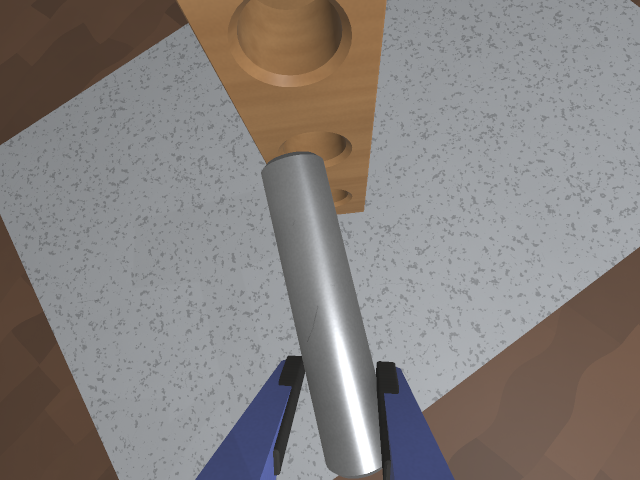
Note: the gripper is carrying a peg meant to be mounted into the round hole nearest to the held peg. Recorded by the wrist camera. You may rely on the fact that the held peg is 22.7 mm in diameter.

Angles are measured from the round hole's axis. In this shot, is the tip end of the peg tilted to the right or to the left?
It's tilted to the left.

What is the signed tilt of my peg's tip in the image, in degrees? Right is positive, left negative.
-9°

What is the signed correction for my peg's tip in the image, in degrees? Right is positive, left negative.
9°

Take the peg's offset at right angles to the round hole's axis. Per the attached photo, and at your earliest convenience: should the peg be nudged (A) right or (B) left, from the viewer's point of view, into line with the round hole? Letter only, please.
A

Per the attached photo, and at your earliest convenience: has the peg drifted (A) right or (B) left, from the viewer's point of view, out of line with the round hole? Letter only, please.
B

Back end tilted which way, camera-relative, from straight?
Away from the camera.

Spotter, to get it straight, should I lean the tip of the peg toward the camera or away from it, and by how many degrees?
Away from the camera, 7°

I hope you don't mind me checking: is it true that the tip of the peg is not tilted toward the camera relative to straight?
No

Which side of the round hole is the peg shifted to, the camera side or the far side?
The camera side, 1.7 mm.

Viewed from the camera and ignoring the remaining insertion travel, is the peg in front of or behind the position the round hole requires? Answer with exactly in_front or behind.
in_front

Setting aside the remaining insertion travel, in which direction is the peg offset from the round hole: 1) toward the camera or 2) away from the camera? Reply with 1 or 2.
1
